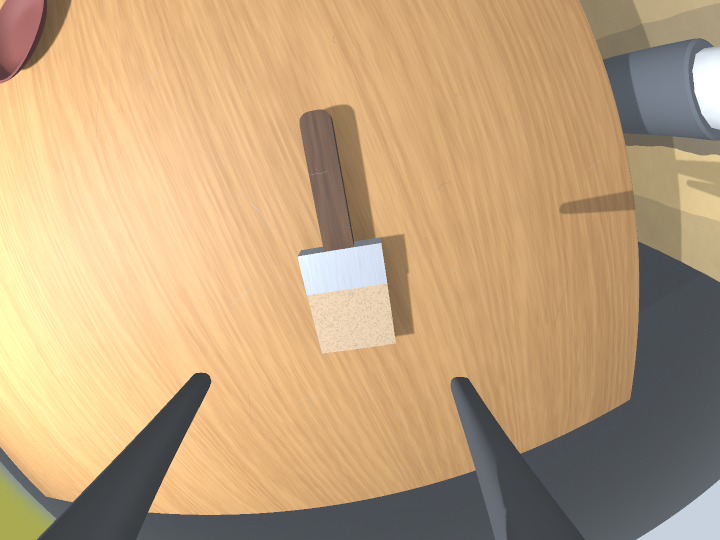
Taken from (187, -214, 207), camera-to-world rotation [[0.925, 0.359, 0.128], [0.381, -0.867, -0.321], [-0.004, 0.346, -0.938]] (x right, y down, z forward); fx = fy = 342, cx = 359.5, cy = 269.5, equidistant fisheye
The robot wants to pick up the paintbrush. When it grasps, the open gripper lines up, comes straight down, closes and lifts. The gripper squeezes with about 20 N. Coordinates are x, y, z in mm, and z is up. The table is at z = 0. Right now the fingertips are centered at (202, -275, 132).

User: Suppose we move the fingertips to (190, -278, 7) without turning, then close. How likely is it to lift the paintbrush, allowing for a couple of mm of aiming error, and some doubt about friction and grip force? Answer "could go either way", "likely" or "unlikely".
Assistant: could go either way
